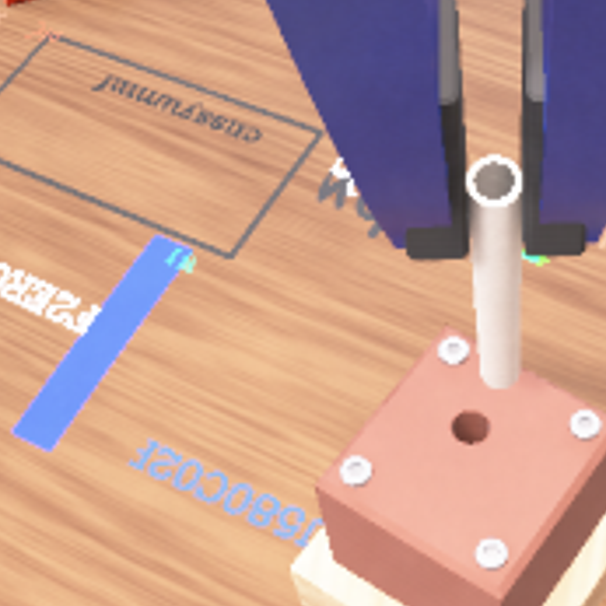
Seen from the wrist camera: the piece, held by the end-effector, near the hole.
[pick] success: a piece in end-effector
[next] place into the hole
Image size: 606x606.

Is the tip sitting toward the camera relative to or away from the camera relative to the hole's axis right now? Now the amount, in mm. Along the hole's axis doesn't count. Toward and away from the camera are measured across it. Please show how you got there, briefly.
Tip at x=500, y=370, hole at x=470, y=426
Gap along the axis ≈ 18.7 mm
Pushed straight in, it lands at x=499, y=426
Its miss has a component of 0.0 px away from the camera
Scale that way ≈ 4.84 px/mm
Offset = 0.0 / 4.84 = 0.0 mm
Final answer: 0.0 mm
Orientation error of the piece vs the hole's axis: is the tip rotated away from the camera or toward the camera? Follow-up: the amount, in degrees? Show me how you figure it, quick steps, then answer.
Tip at x=500, y=370
50 mm back along its center line: x=496, y=255
If it were straight, that would be at x=502, y=174
The difference has a component of 72.9 px toward the camera
At about 5.74 px/mm, that's 72.9 / 5.74 = 12.7 mm
Its top leans asin(12.7 / 50) = 15° that way, so its tip points away from the camera
Final answer: 15 deg away
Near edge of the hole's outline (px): x=470, y=443
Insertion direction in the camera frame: [-0.07, 0.59, 0.81]
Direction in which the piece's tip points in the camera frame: [-0.06, 0.36, 0.93]
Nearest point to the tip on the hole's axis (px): x=469, y=370
